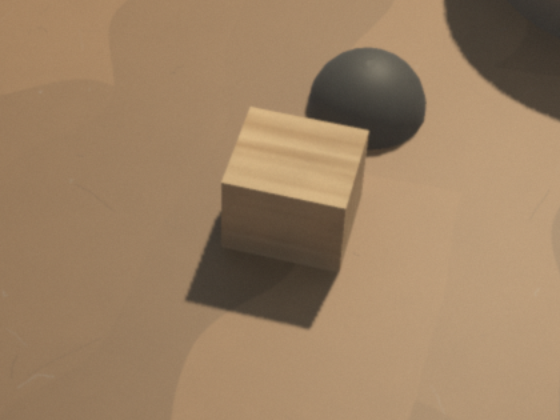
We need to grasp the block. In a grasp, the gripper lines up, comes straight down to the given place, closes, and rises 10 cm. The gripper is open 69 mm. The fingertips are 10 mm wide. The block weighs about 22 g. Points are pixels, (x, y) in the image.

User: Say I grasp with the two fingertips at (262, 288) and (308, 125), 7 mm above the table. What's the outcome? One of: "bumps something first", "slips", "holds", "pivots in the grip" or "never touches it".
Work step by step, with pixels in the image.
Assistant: Way in: clear.
The fingers overlap it by 23 mm from their tips.
Width at the pads: 32 mm
Once gripped, the pads press on it head-on.
Weight: about 22 g
Center of mass: (294, 189), 3 mm horizontally from the middle of where it's gripped
The pads can hold that.
Answer: holds
